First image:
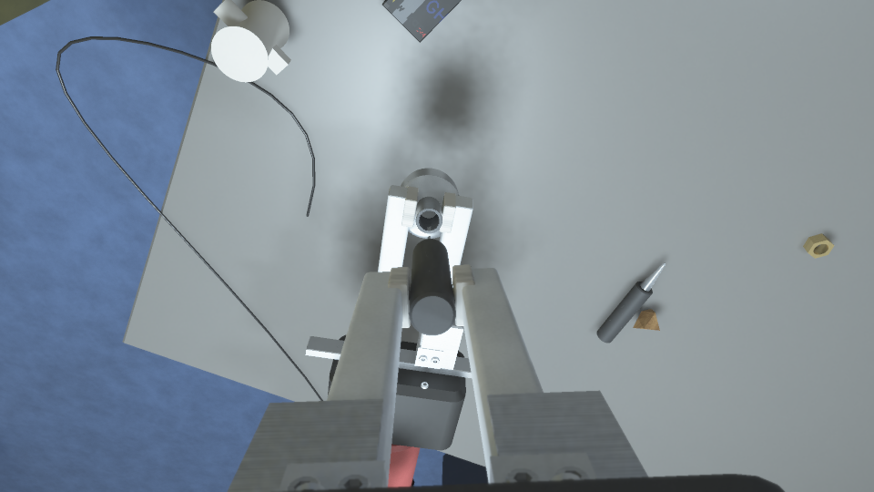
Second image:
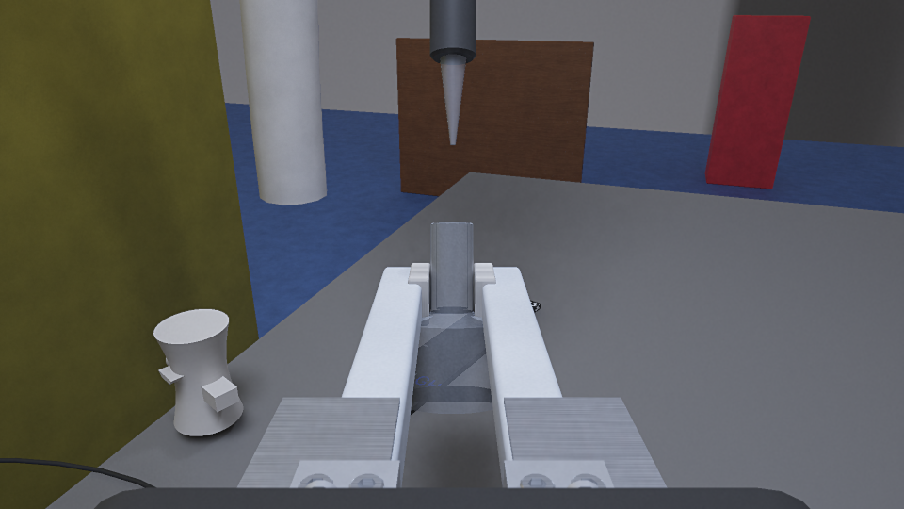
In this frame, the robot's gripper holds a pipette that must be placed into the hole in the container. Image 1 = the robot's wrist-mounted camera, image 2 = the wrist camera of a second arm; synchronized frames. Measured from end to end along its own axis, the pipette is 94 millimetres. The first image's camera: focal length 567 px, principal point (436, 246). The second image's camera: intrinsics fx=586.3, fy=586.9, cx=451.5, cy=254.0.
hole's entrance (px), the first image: (429, 220)
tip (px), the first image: (429, 237)
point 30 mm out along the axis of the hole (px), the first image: (429, 236)
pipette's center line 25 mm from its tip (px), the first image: (430, 252)
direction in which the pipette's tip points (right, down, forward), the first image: [-0.02, -0.28, 0.96]
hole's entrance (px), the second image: (451, 223)
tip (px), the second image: (453, 144)
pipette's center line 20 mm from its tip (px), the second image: (453, 83)
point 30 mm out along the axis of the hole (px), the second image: (451, 133)
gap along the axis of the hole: 26 mm
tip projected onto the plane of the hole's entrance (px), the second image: (453, 223)
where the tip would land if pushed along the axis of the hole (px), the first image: (429, 224)
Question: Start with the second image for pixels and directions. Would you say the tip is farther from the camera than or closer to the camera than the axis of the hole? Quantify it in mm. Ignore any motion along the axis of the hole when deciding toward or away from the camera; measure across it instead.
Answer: 2 mm closer
